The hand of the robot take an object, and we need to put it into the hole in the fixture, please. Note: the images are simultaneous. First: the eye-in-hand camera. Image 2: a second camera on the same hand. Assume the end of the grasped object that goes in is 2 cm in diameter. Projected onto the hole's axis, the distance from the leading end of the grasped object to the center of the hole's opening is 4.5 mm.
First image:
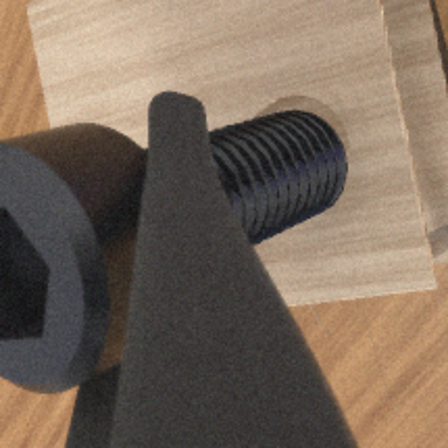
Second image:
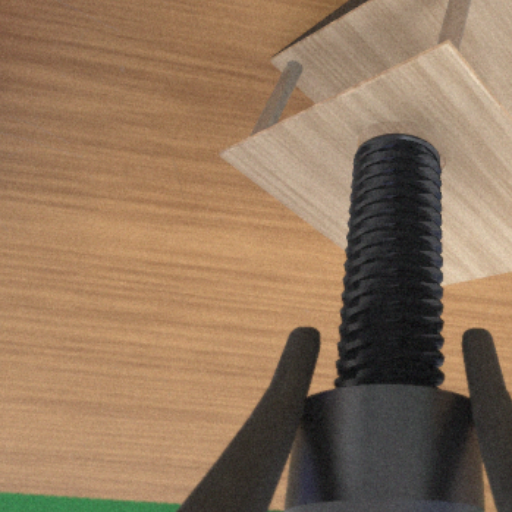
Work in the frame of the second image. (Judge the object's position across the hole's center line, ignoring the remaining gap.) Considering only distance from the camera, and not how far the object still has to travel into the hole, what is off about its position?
It is too close to the camera

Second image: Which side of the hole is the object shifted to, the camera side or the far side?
The camera side, 3.3 mm.
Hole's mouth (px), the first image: (294, 152)
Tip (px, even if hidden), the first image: (299, 162)
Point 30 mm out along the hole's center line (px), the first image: (220, 159)
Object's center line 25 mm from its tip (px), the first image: (221, 192)
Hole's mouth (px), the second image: (401, 153)
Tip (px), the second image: (397, 158)
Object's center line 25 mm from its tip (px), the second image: (394, 258)
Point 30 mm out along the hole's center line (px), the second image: (370, 263)
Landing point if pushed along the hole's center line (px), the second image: (401, 143)
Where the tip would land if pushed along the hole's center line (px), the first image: (309, 161)

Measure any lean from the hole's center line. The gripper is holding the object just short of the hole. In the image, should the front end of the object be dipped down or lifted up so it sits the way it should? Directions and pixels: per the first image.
down

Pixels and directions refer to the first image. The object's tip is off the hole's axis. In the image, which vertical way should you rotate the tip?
Down
